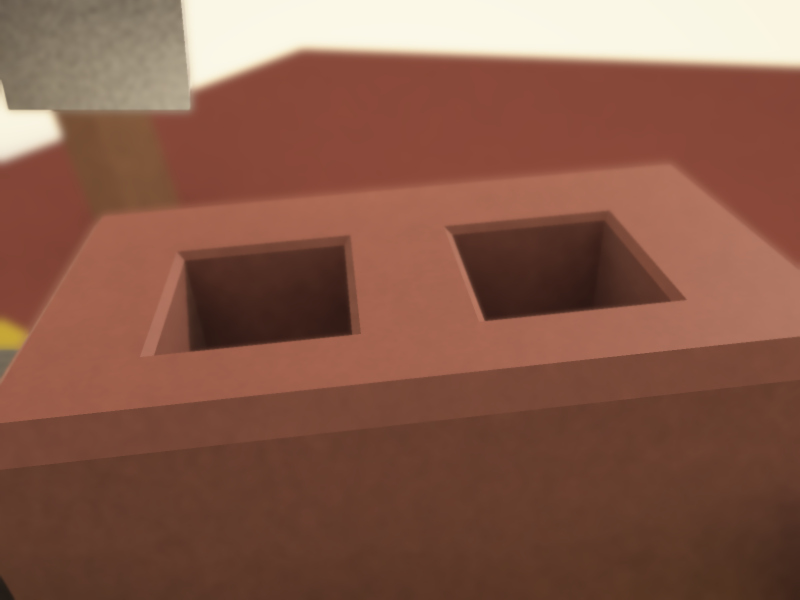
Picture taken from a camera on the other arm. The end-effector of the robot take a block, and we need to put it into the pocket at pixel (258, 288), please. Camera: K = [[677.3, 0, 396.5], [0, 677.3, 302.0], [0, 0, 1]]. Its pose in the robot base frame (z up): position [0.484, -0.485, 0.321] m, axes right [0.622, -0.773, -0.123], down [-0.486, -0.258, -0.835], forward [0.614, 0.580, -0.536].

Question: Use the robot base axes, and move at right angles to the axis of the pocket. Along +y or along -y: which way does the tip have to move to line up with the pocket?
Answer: -y

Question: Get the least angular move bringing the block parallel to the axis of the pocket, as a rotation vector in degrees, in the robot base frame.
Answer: [-5, -5, 0]

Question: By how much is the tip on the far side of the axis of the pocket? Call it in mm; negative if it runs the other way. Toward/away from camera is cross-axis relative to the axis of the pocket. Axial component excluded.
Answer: 11.5

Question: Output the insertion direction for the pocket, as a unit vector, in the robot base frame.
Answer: [-0.04, 0.06, -1.00]

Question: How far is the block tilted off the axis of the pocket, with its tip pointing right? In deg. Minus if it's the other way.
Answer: -7.0

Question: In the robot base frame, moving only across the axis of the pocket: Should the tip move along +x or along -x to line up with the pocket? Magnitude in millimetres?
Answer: 1.5 mm +x

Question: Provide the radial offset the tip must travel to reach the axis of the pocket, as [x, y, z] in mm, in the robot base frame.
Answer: [1.5, -14.4, -0.9]

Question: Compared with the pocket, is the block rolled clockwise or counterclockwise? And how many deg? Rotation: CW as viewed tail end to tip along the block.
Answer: 8.1 deg counterclockwise

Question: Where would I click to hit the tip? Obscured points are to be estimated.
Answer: (110, 88)

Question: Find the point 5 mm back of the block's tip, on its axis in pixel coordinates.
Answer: (102, 30)

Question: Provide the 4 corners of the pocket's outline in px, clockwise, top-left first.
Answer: (182, 254), (343, 239), (351, 329), (150, 350)

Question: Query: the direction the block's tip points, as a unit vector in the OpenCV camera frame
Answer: [-0.07, 0.85, 0.53]

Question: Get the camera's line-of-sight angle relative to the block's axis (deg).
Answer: 75.2

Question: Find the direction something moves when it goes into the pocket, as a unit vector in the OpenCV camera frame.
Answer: [0.05, 0.84, 0.54]

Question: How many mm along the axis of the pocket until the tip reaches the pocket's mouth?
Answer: 17.3 mm

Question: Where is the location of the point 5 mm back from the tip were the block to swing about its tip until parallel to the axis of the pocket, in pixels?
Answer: (94, 30)

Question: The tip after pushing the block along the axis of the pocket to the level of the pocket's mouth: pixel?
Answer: (157, 253)
